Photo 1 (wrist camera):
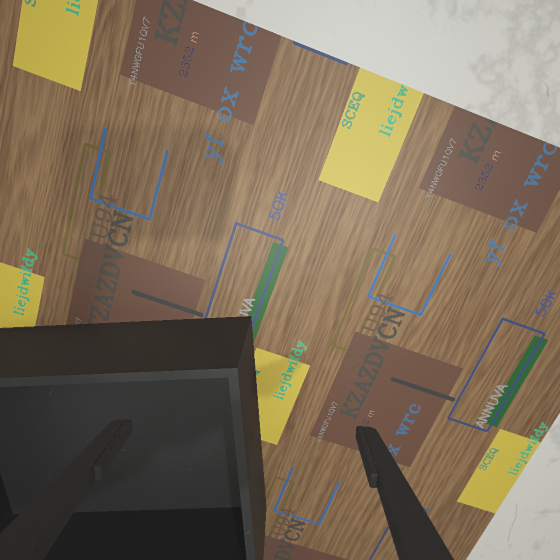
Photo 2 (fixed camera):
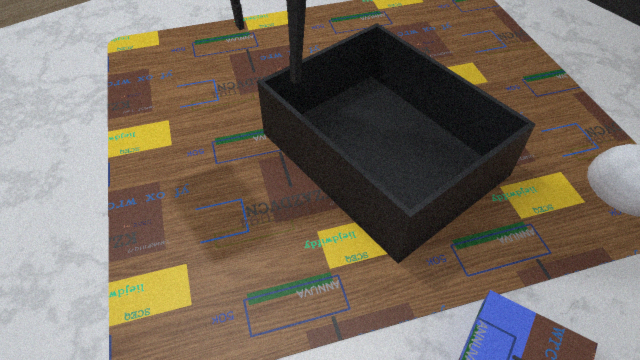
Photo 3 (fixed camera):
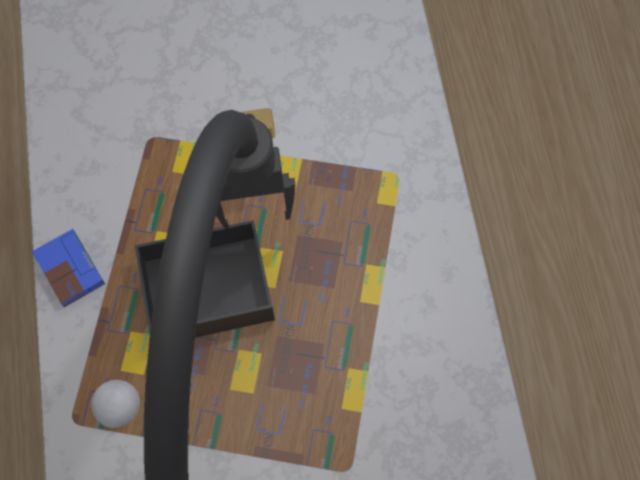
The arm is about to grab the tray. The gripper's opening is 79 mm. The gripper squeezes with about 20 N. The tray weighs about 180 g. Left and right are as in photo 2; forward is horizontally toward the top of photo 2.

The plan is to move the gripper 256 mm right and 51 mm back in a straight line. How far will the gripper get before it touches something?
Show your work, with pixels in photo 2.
Path of the gripper's tip: (266, 53) to (616, 96)
Height above the table: 78 mm to 78 mm
Nothing is in the way.
Answer: All the way
